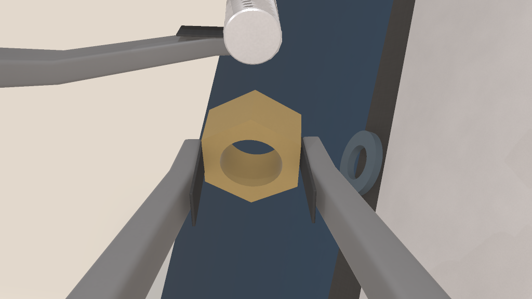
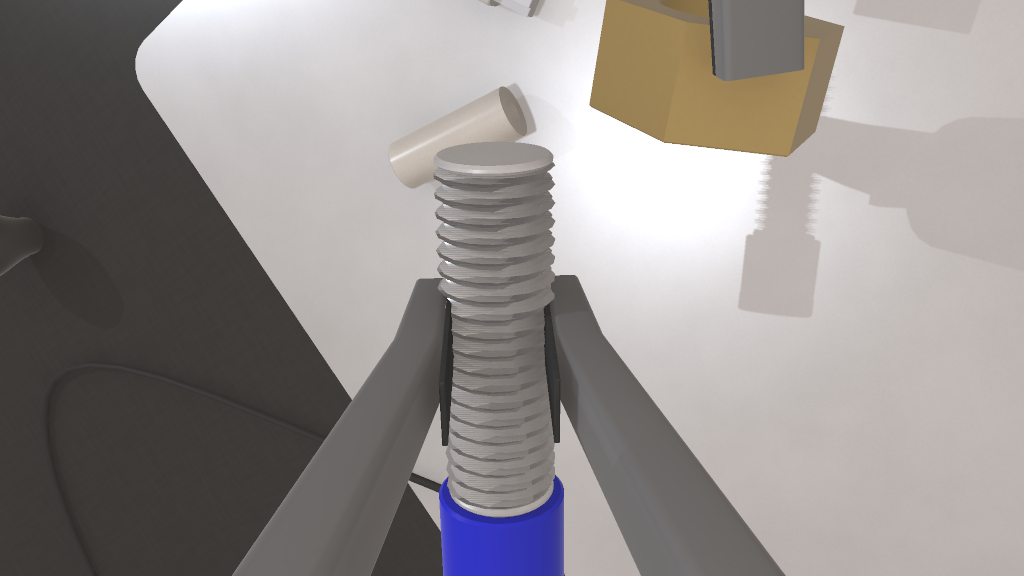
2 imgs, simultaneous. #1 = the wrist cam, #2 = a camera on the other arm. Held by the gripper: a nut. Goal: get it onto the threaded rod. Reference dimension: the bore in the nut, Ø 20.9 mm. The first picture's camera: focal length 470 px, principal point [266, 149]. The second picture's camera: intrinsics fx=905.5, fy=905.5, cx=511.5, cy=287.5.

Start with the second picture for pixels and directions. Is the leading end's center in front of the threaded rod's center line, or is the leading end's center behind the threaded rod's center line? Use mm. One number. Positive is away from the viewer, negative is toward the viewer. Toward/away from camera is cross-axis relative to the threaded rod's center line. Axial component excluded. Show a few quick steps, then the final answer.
The second picture: leading end at [702, 120], threaded rod at [493, 153]
The first picture: leading end at [255, 132], threaded rod at [252, 37]
Let g be the gap along the axis, d the offset away from the second picture's camera, and s the offset to the right in the second picture
s ≈ 33.3 mm
In the second picture it looks 4.5 mm out along the axis: 0.98 g + 0.21 d - 0.02 s = 4.5
In the first picture it looks -0.5 mm across the axis (right is positive): 0.99 d - 0.16 s = -0.5
Solving: g = 4.2 mm, d = 4.9 mm
So: 4.9

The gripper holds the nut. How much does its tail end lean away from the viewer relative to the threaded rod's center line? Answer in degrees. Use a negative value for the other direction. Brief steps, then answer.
Leading end at [702, 120]
10 mm back along its center line: [716, 57]
If it were straight, that would be at [706, 56]
The difference has a component of 0.8 px toward the viewer
At about 1.03 px/mm, that's 0.8 / 1.03 = 0.8 mm
Its tail end leans asin(0.8 / 10) = 5° that way, so its leading end points away from the viewer
So: -5

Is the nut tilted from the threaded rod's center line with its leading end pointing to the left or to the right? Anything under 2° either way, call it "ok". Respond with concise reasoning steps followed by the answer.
Leading end at [702, 120]
10 mm back along its center line: [716, 57]
If it were straight, that would be at [706, 56]
The difference has a component of 9.6 px to the right
At about 6.53 px/mm, that's 9.6 / 6.53 = 1.5 mm
Its tail end leans asin(1.5 / 10) = 9° that way, so its leading end points to the left
So: Left
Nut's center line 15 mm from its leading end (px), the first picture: [251, 160]
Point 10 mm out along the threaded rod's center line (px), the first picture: [253, 48]
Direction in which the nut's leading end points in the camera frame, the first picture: [0.06, -0.65, 0.76]
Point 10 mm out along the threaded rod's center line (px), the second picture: [491, 89]
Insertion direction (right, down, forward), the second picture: [0.02, 0.94, 0.35]
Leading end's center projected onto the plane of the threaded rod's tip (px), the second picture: [701, 147]
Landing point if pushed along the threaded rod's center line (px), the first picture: [254, 126]

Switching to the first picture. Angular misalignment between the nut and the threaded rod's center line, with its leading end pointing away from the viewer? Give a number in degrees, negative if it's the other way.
-8

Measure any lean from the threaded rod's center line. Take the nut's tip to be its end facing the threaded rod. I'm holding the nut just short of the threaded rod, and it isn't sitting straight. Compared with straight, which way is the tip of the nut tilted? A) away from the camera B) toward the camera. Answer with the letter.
B
